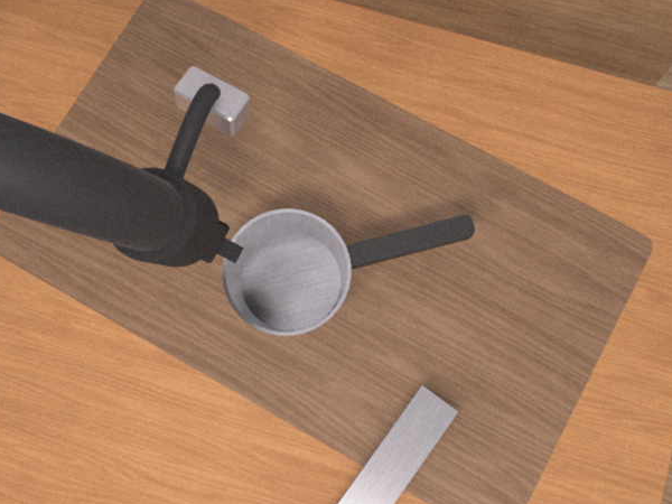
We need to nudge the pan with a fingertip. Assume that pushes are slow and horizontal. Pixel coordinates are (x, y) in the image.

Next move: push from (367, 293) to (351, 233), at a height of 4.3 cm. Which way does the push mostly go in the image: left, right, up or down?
up

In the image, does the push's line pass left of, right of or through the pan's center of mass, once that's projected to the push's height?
Right of it

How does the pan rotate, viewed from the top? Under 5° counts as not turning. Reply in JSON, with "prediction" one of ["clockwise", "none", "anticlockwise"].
{"prediction": "anticlockwise"}
